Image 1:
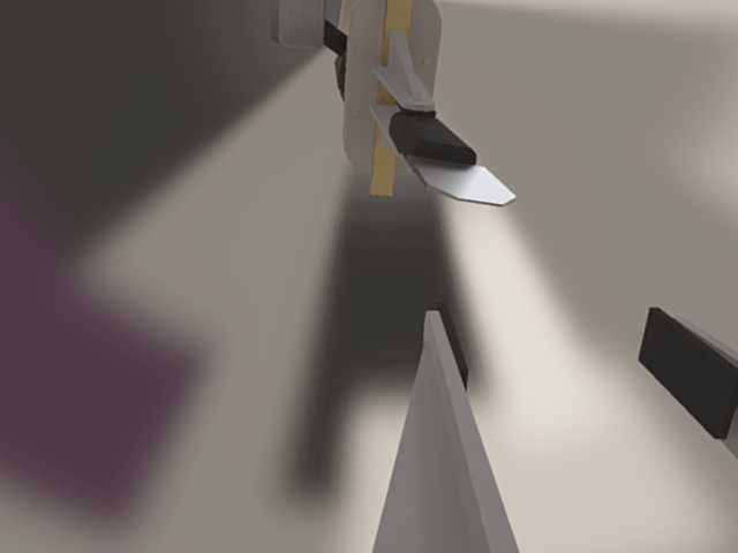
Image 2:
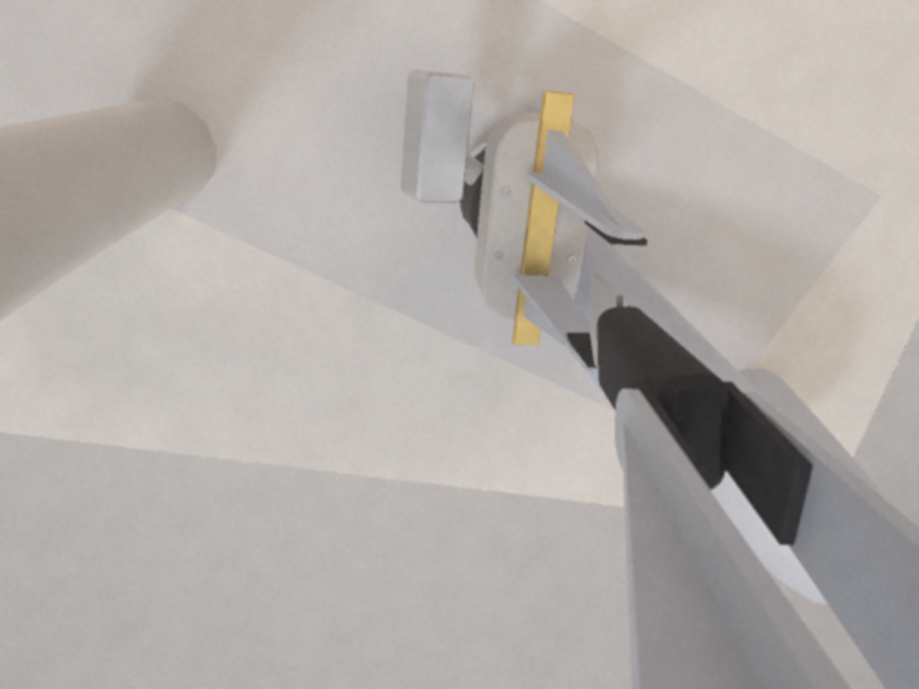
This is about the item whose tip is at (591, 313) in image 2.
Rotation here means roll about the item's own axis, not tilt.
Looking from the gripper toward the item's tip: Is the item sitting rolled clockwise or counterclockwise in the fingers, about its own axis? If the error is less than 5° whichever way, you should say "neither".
counterclockwise
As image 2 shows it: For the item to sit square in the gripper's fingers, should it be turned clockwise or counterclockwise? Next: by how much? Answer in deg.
clockwise, 6°
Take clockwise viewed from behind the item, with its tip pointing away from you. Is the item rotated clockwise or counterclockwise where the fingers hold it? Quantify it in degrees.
counterclockwise, 6°
